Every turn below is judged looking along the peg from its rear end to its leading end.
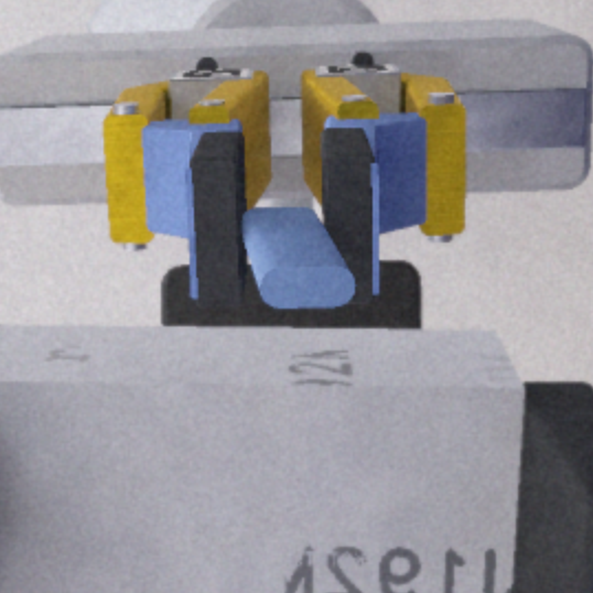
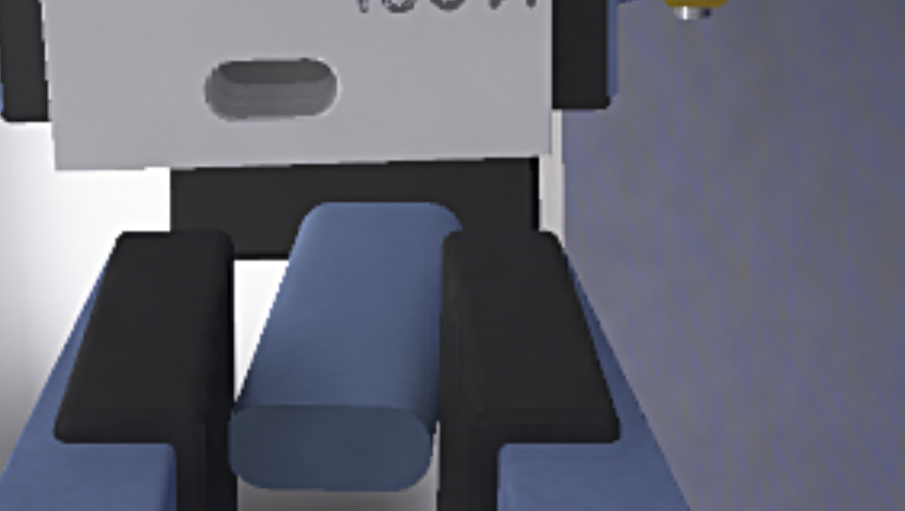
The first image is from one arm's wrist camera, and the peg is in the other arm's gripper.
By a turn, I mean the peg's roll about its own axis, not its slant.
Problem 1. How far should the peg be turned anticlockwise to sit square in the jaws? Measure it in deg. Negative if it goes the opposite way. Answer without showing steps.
-2.0
